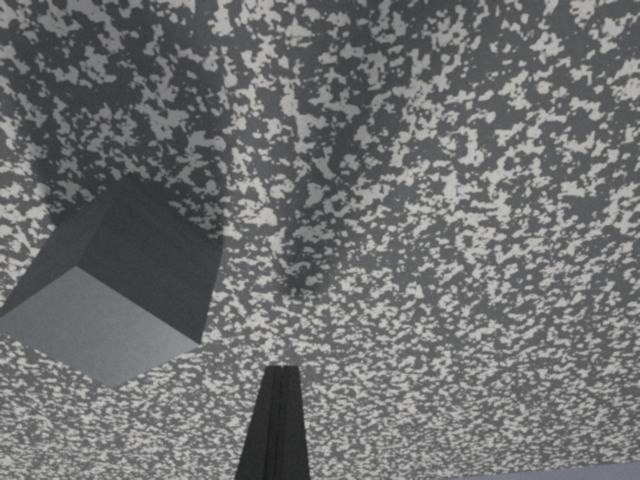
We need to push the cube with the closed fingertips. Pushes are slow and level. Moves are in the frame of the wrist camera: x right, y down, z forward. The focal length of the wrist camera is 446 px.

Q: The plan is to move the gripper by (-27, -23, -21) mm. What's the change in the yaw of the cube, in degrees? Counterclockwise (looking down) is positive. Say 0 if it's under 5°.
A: 0

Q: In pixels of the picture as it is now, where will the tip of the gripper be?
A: (163, 300)

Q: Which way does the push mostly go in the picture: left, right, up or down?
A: left

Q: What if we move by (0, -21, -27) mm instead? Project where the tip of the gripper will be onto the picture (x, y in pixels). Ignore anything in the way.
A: (273, 312)
